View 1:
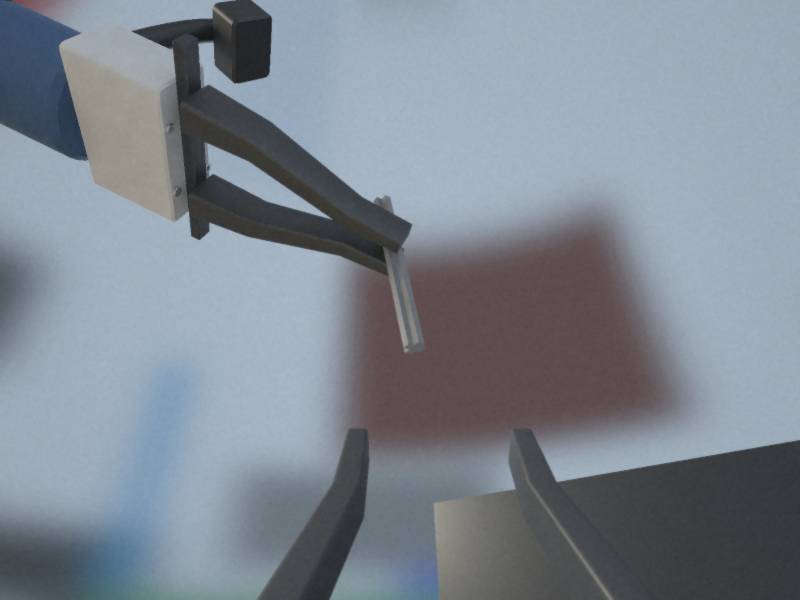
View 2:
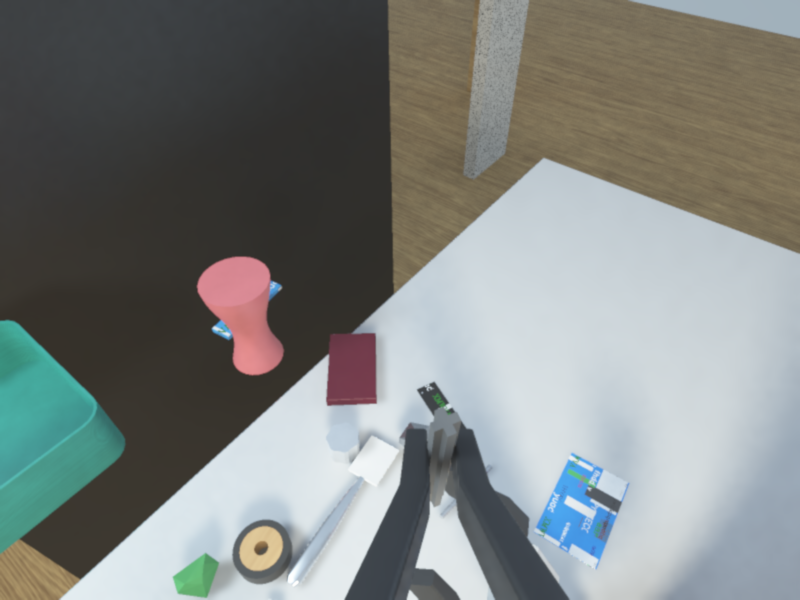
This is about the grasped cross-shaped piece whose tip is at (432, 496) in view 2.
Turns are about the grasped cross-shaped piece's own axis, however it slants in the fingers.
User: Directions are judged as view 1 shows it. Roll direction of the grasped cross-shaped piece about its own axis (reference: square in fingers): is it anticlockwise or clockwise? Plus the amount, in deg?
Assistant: clockwise, 23.3°

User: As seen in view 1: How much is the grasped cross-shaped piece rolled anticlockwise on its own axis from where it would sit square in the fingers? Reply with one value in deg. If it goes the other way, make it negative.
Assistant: -23.3

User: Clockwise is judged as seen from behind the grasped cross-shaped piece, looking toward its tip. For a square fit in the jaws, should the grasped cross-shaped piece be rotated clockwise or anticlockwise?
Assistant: clockwise
